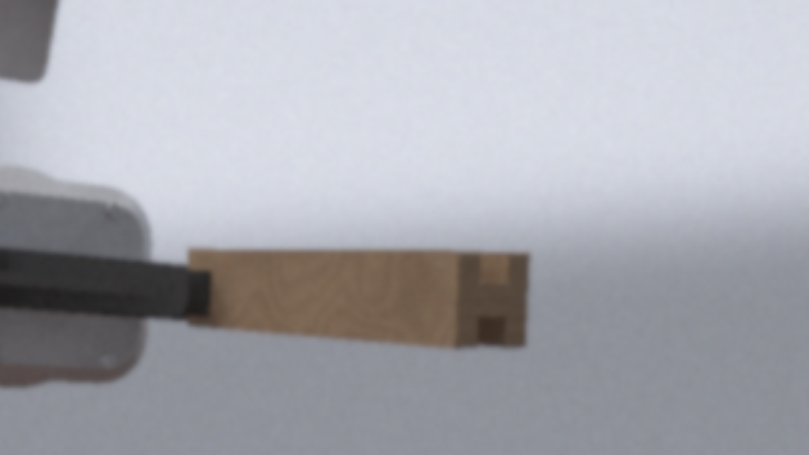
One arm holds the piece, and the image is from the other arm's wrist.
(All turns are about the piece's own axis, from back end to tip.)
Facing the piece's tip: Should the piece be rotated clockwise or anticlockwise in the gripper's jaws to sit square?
clockwise
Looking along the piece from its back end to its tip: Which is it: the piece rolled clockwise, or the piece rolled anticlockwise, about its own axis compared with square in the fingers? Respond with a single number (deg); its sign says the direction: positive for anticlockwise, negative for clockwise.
-4
